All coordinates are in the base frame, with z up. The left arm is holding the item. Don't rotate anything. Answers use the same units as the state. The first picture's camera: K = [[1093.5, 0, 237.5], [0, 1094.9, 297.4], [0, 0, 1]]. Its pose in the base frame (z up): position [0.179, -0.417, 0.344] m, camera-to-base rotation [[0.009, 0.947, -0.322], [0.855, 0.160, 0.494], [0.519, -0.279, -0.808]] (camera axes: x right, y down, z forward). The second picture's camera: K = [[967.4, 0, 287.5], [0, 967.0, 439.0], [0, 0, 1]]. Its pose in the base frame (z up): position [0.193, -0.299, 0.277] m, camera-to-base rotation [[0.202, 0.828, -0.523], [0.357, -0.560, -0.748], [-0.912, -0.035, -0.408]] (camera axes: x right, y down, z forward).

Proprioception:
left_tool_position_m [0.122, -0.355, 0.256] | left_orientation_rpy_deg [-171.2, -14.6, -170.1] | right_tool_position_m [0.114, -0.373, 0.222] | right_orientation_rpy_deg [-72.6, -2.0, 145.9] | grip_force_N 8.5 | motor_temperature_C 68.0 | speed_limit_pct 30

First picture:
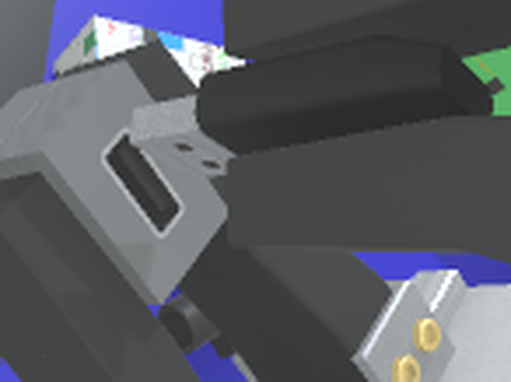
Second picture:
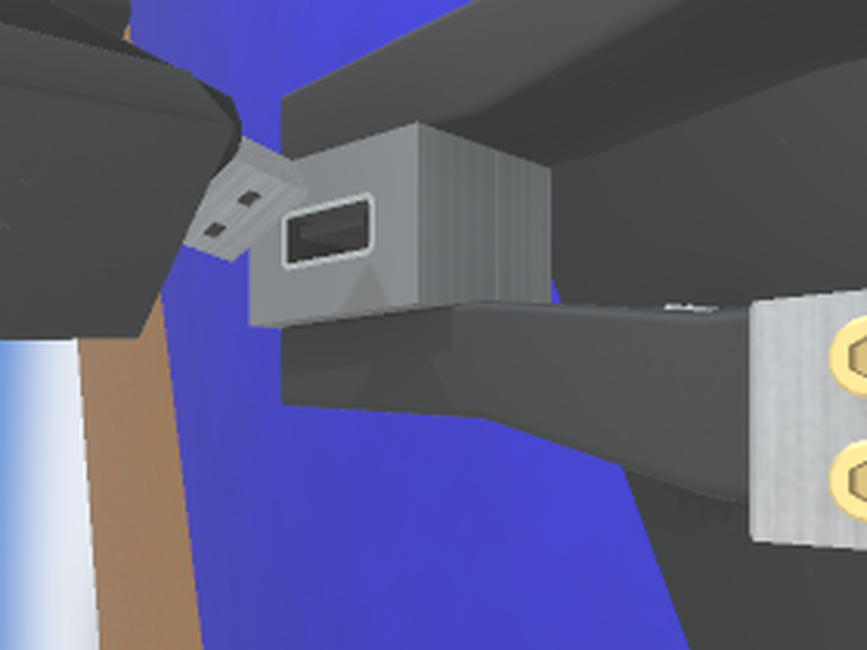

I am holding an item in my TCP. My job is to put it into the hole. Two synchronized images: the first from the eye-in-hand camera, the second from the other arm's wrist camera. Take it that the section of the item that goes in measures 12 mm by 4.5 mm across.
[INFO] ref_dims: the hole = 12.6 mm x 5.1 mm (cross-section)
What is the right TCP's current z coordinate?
0.222 m
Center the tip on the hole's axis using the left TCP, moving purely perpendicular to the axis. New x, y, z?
[0.126, -0.353, 0.255]
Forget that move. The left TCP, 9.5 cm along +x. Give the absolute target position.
[0.217, -0.355, 0.256]
